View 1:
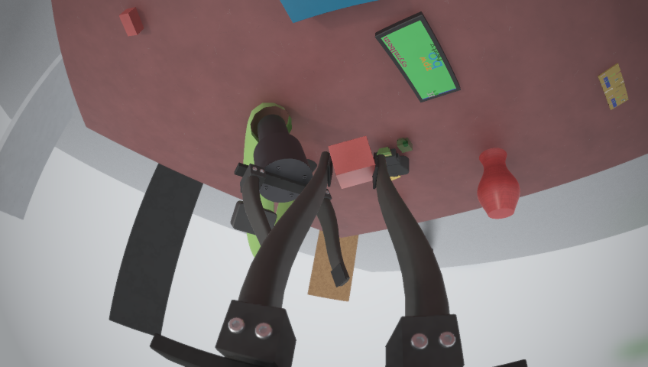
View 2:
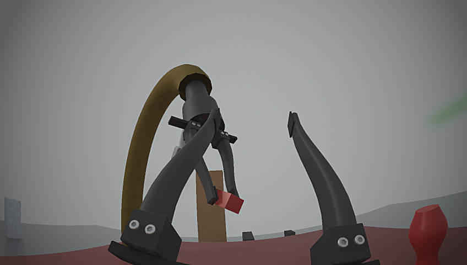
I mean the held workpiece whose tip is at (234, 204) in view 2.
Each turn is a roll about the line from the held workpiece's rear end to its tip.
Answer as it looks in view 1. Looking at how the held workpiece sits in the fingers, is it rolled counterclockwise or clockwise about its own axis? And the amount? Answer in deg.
18.2 degrees counterclockwise
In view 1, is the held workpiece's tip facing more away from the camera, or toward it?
Away
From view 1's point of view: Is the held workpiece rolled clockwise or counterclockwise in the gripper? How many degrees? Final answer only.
18.2 degrees counterclockwise
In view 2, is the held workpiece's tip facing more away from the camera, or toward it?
Toward
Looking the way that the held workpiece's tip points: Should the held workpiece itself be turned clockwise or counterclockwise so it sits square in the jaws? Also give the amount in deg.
18.2 degrees clockwise
